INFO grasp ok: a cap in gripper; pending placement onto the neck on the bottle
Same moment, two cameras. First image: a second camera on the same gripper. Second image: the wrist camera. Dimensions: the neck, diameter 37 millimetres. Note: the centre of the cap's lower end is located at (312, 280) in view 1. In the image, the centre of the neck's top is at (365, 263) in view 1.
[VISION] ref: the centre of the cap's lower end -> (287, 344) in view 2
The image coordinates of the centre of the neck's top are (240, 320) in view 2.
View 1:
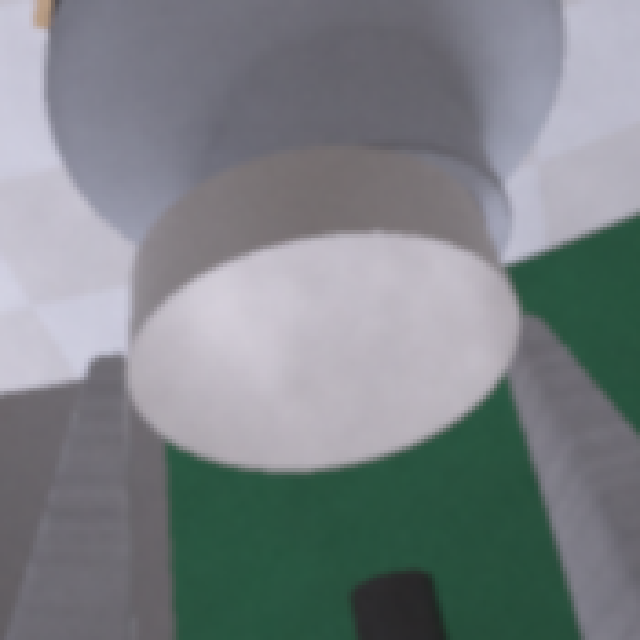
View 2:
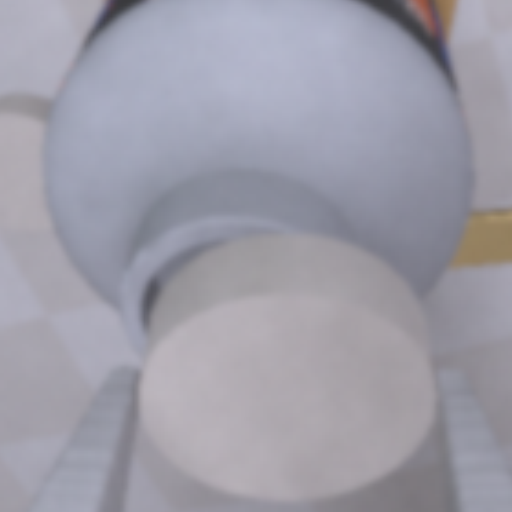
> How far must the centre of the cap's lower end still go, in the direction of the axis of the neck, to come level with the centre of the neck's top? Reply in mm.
3 mm
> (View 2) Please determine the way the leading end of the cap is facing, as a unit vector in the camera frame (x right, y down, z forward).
[-0.04, -0.51, 0.86]
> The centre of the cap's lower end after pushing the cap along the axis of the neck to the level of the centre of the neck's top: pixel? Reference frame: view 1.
(307, 259)
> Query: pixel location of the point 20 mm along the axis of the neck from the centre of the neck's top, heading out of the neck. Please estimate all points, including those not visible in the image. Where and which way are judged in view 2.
(230, 417)
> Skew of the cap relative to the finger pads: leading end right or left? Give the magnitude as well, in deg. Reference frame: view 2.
2° left
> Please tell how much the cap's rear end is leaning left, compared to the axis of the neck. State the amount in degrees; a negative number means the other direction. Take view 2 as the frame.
-2
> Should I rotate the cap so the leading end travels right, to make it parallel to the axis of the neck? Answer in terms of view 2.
Yes
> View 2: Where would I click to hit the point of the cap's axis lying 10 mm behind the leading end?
(287, 391)
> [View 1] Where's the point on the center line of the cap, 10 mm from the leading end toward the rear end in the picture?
(323, 346)
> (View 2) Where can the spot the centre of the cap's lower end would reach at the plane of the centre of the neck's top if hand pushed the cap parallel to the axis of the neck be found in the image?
(287, 329)
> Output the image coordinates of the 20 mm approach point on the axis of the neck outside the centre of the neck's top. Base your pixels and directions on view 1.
(402, 395)
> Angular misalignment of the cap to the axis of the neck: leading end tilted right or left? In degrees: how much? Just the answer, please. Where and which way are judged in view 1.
2° right
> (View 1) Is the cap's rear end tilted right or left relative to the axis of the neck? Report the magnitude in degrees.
2° left
